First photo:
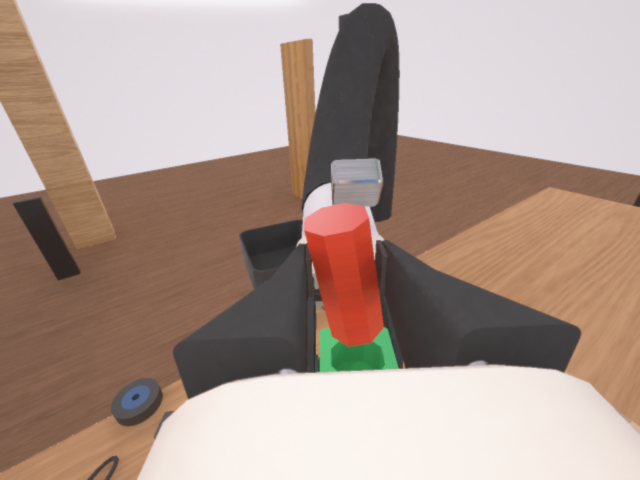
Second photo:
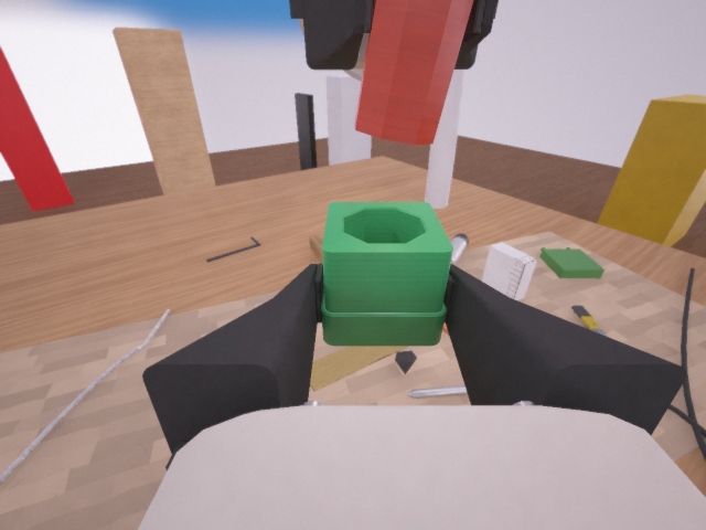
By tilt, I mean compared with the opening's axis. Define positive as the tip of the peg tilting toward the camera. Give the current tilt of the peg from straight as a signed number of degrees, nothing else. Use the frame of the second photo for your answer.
2

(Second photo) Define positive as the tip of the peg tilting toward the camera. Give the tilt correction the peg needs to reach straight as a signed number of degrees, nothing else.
-2

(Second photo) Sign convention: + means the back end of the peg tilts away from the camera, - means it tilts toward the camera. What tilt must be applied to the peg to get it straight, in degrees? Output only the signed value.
-2

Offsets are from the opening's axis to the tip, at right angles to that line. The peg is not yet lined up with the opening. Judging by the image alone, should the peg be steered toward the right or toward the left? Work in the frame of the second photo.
Toward the left

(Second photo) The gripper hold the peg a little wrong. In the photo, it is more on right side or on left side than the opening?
Right side

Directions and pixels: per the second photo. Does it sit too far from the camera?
Yes.

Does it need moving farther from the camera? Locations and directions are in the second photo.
No.

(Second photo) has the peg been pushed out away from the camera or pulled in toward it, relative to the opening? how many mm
pushed out away from the camera, 5.4 mm

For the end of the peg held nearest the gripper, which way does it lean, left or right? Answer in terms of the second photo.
right
